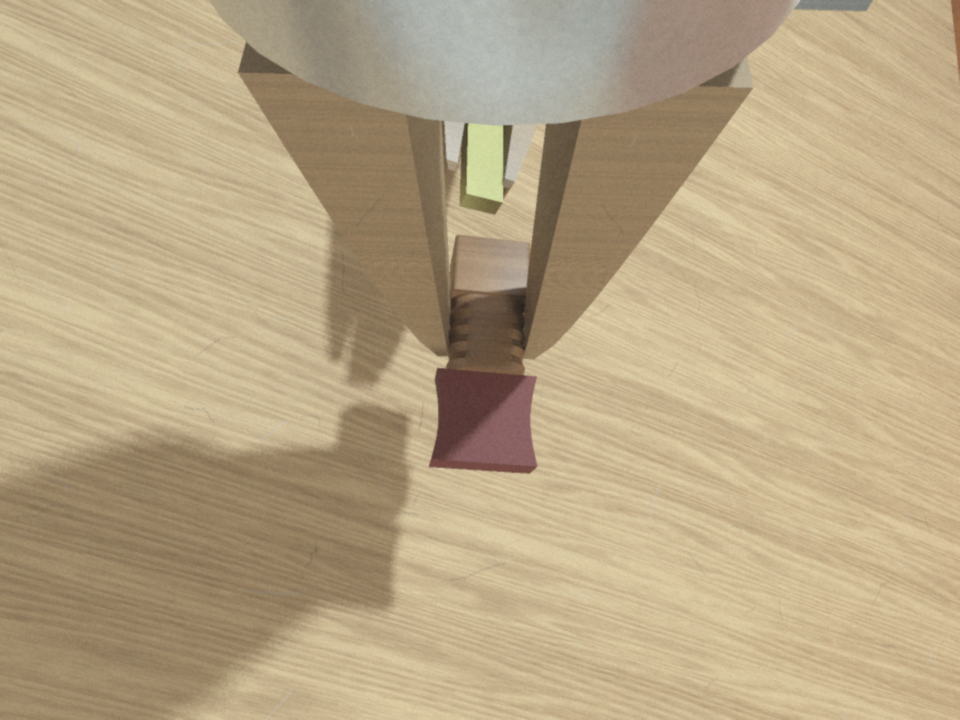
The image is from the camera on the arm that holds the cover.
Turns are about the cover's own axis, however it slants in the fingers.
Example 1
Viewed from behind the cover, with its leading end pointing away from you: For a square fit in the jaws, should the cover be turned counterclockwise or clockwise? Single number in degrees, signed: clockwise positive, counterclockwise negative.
-8.2
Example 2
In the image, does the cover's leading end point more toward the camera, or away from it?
away
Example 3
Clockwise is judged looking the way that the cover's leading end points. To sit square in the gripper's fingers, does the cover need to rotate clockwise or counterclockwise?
counterclockwise
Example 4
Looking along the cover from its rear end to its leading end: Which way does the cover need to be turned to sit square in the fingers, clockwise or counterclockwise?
counterclockwise
